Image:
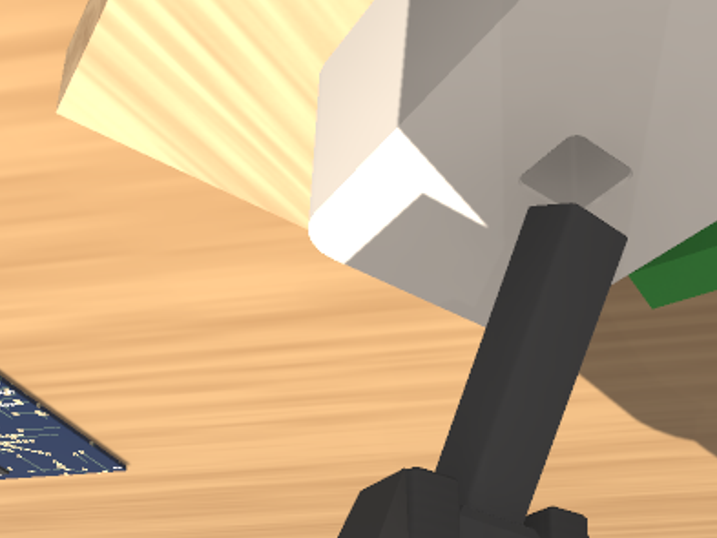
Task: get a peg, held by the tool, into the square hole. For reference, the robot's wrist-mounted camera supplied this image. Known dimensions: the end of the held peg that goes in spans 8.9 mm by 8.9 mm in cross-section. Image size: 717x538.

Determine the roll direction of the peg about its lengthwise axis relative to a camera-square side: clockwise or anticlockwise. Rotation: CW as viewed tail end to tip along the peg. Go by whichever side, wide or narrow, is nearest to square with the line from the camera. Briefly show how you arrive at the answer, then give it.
Across its tip, its midline runs from [549, 203] to [605, 239]
Square to the camera, that would run from [540, 208] to [615, 235]
So it's rolled about 36° clockwise
Answer: Clockwise
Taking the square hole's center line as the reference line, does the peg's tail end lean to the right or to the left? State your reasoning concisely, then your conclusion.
Tip at [578, 222]
30 mm back along its center line: [486, 475]
If it were straight, that would be at [585, 470]
The difference has a component of 103.8 px to the left
At about 9.2 px/mm, that's 103.8 / 9.2 = 11.3 mm
Its tail end leans asin(11.3 / 30) = 22° that way, so its tip points to the right
Answer: Left
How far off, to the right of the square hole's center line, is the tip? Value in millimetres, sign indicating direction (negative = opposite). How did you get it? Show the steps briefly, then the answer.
Tip at [578, 222], square hole at [575, 177]
Gap along the axis ≈ 6.1 mm
Pushed straight in, it lands at [576, 176]
Its miss has a component of 1.7 px to the right
Scale that way ≈ 8.85 px/mm
Offset = 1.7 / 8.85 = 0.2 mm
Answer: 0.2
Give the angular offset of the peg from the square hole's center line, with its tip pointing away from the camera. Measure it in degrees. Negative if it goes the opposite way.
-20
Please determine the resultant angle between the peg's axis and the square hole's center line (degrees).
29
